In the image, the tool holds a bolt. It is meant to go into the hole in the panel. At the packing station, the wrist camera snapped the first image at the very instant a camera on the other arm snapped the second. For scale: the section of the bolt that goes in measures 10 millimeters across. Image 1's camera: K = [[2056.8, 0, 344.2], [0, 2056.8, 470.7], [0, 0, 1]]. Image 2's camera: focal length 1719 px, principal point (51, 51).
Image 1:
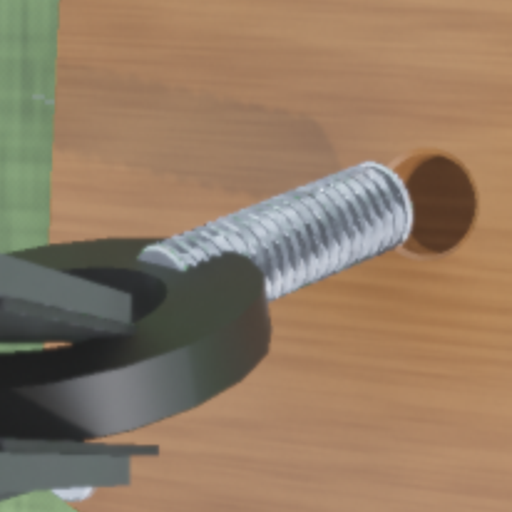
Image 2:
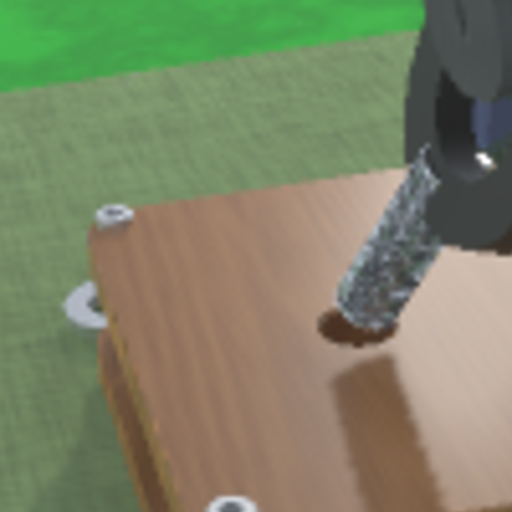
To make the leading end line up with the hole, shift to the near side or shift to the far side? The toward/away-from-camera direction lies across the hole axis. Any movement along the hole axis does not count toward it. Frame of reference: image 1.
Near side
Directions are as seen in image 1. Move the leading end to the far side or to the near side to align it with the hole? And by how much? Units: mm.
3 mm to the near side
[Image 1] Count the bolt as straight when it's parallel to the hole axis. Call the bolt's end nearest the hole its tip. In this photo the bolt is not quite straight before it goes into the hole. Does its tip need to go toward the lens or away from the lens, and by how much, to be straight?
Away from the lens, 25°
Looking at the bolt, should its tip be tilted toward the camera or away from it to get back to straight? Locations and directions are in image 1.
away
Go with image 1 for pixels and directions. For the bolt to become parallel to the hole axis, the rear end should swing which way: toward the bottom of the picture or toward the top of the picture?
Up
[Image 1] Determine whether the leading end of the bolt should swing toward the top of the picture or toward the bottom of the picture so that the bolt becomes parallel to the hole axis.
Down
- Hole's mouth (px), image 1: (425, 204)
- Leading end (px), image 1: (382, 204)
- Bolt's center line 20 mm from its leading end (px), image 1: (245, 260)
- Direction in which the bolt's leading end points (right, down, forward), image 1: [0.71, -0.36, 0.60]
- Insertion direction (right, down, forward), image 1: [0.38, -0.12, 0.92]
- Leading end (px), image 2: (364, 306)
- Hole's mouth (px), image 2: (357, 325)
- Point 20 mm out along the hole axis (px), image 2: (353, 207)
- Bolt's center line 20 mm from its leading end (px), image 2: (420, 218)
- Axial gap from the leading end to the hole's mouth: 5 mm
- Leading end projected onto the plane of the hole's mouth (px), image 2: (365, 335)
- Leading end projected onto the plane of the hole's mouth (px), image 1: (399, 204)
